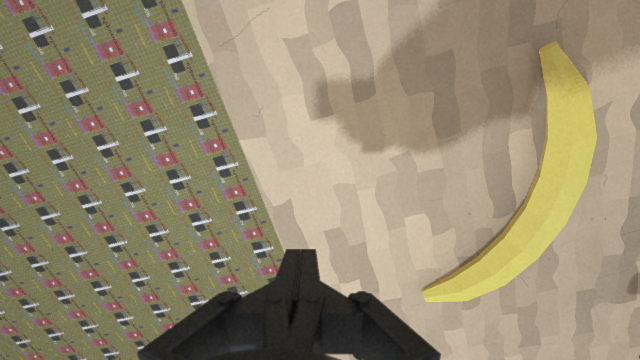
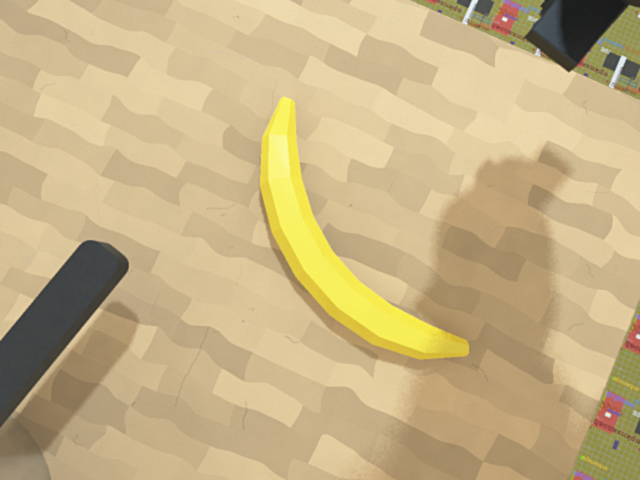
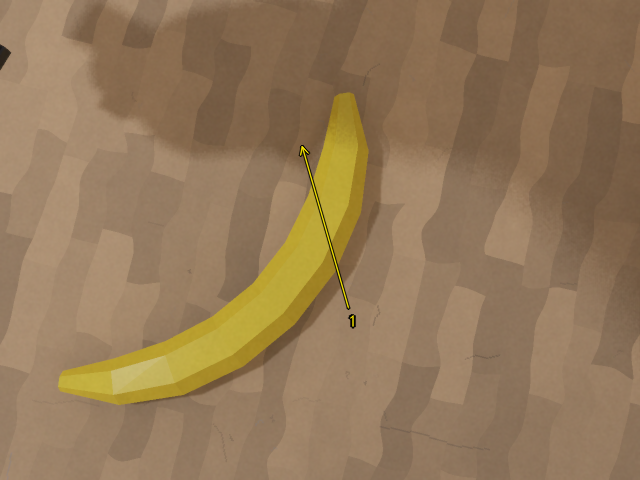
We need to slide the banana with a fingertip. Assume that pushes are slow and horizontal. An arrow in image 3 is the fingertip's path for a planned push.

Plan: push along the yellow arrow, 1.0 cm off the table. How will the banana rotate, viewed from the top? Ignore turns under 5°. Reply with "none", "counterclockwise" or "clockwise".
counterclockwise
